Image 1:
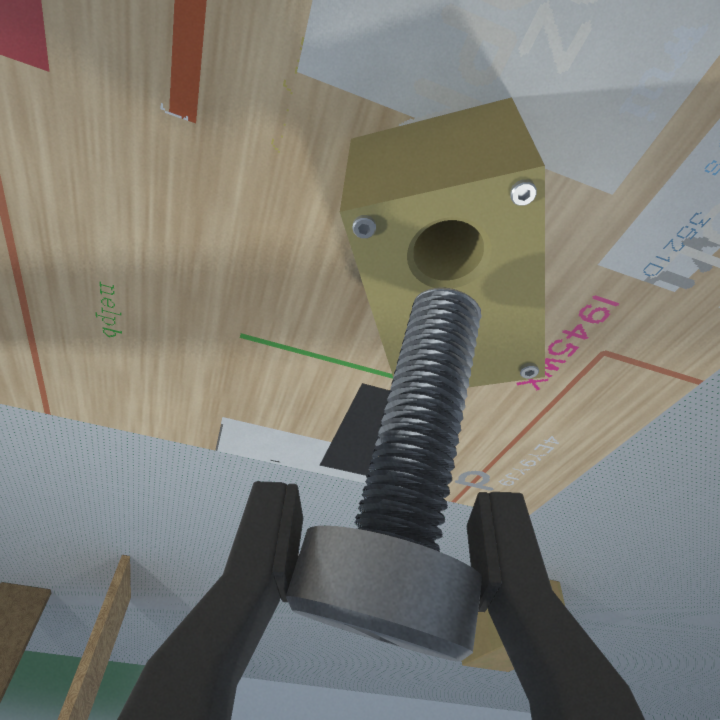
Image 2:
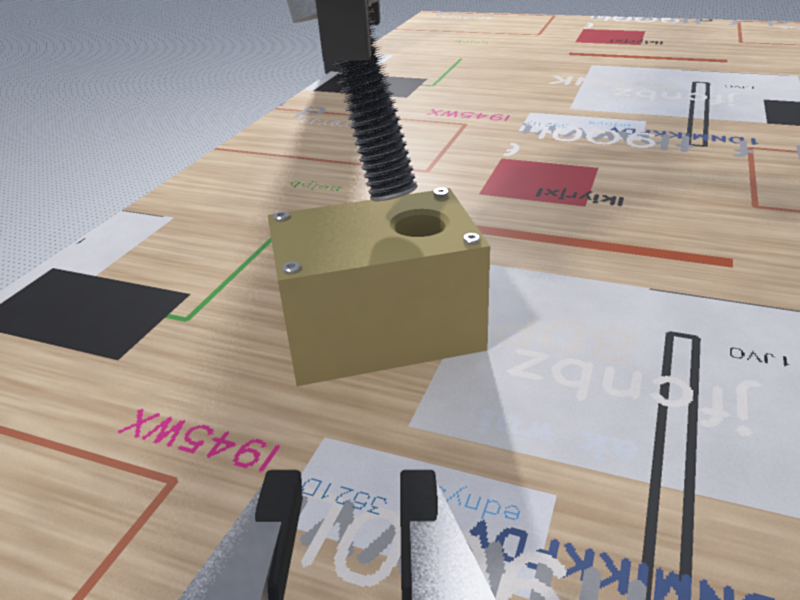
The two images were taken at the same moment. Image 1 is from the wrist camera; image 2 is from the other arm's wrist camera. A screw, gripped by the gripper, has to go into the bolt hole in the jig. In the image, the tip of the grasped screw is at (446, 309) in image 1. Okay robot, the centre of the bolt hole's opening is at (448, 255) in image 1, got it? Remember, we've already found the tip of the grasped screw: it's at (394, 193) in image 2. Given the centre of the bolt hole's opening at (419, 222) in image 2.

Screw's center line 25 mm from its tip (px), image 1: (430, 384)
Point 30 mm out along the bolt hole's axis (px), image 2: (416, 150)
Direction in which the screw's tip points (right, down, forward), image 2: [0.25, 0.90, 0.35]
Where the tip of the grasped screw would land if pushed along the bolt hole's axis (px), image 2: (396, 222)
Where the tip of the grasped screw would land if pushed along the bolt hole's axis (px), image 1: (443, 282)
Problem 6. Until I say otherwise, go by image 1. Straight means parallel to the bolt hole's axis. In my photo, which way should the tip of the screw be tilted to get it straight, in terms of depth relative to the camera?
Away from the camera
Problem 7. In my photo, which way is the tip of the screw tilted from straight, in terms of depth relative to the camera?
Toward the camera
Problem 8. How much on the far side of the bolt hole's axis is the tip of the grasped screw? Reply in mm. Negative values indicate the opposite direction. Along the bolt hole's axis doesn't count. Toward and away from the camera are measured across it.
9.1
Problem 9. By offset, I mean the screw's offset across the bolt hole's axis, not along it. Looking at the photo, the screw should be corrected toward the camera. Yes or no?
Yes
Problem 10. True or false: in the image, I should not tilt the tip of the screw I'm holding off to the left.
False
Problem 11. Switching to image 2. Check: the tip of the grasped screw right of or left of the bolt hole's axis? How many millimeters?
9.4 mm left
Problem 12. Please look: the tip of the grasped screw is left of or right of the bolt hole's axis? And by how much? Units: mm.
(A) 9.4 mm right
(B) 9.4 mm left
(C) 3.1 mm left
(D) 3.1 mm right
B
